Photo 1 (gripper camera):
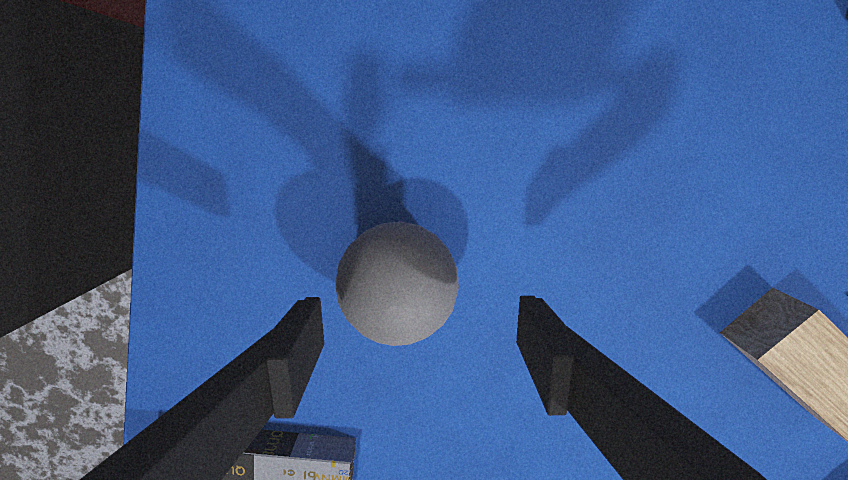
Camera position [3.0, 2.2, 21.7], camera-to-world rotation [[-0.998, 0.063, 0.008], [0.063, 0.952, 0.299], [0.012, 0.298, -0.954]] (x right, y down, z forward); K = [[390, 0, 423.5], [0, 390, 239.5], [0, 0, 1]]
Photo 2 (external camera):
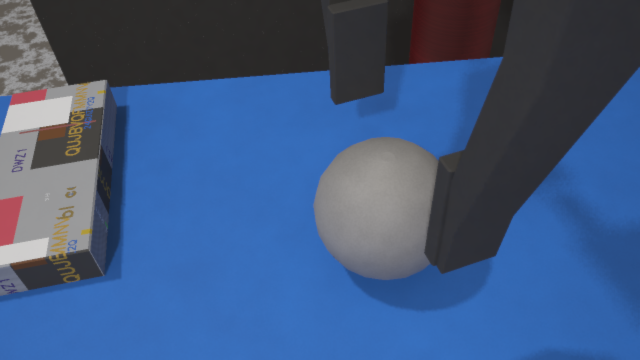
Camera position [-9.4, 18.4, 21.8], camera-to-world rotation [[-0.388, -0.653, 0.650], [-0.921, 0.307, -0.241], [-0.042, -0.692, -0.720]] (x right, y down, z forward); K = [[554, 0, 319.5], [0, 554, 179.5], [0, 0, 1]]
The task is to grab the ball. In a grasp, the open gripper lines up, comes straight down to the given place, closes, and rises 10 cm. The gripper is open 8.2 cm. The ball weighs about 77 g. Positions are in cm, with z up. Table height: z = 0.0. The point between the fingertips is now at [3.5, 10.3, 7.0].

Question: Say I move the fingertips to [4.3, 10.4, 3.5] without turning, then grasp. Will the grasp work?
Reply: Yes

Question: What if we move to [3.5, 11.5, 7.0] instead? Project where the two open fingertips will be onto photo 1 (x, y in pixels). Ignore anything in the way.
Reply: [326, 345] and [517, 344]

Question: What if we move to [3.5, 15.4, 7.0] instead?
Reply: [338, 420] and [516, 418]

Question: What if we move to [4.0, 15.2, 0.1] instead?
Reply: [353, 336] and [483, 335]

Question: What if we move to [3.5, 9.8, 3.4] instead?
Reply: [338, 276] and [500, 275]

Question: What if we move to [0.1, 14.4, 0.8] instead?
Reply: [413, 327] and [549, 326]

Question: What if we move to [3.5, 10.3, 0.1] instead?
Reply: [350, 262] and [489, 261]

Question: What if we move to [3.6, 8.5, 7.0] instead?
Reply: [314, 281] and [515, 280]
